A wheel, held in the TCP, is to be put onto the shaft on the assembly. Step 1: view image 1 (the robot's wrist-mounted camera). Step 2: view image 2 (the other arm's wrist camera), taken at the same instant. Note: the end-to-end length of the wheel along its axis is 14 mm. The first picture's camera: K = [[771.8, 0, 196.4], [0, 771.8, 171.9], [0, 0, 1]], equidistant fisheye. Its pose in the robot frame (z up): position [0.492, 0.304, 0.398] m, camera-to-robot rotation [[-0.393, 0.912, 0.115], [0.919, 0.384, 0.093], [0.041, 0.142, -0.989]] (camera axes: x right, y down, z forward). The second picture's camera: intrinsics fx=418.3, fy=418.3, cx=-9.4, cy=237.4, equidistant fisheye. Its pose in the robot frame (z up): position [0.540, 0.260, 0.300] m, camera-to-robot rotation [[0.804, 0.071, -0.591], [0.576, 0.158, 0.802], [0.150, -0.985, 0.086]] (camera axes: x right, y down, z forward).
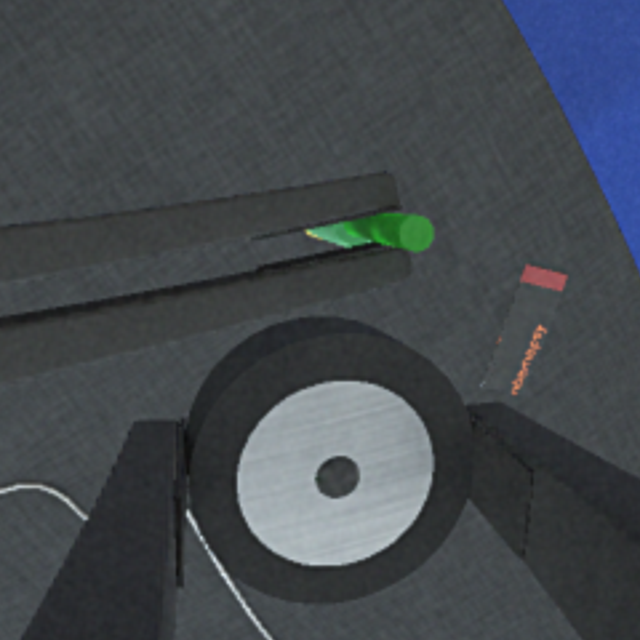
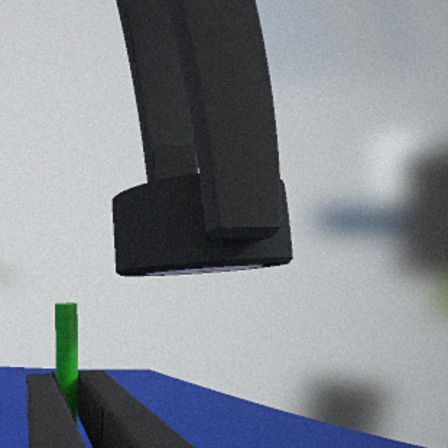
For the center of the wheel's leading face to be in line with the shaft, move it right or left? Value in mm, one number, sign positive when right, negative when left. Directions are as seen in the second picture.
-29.0

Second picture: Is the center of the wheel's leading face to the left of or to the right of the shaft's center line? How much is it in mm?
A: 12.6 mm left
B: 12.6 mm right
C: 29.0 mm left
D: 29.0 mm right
D

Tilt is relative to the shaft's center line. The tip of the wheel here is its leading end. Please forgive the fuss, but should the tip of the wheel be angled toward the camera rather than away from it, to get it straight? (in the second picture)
No

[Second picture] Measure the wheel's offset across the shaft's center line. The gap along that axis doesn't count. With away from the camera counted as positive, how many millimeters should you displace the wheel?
12.0 mm
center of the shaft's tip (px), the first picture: [416, 233]
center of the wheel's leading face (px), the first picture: [313, 441]
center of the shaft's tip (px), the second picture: [66, 303]
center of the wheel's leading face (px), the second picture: [204, 270]
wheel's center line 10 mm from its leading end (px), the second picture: [200, 218]
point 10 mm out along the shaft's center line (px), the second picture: [64, 258]
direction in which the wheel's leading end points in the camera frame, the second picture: [0.02, 0.99, -0.14]
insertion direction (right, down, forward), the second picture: [0.03, 1.00, -0.08]
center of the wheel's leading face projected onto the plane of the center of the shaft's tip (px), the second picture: [205, 303]
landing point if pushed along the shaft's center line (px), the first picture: [307, 427]
